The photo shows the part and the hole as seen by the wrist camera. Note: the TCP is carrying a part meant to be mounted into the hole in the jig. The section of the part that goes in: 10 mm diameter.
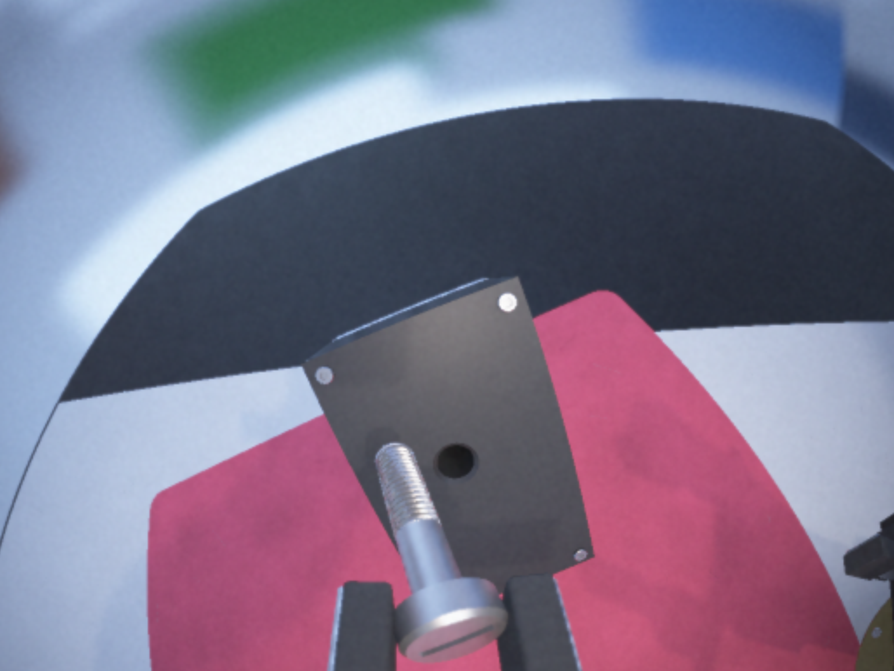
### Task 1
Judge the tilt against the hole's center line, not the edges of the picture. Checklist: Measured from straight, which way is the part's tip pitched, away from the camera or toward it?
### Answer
The tip is pitched 14° toward the camera.
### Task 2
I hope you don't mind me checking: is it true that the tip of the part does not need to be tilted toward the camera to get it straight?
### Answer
Yes
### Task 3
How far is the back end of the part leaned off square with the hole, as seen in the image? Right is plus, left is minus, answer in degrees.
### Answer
12°
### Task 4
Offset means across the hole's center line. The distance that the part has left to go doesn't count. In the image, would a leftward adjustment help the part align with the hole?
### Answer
No
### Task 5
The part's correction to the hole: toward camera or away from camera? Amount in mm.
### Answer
Away from camera, 11.2 mm.
